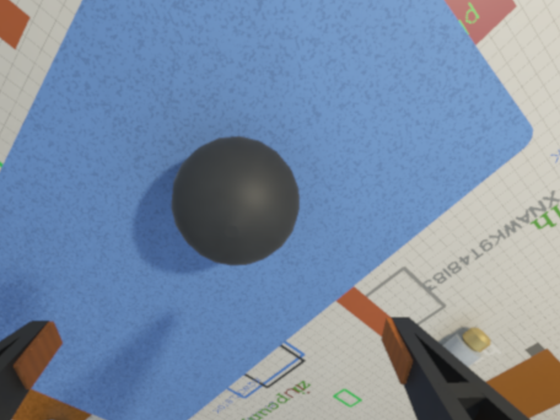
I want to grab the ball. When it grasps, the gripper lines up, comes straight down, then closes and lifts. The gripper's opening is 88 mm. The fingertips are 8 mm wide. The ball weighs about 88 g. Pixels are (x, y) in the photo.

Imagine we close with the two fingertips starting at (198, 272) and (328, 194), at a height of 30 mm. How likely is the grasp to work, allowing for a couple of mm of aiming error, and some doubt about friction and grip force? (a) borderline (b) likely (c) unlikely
a
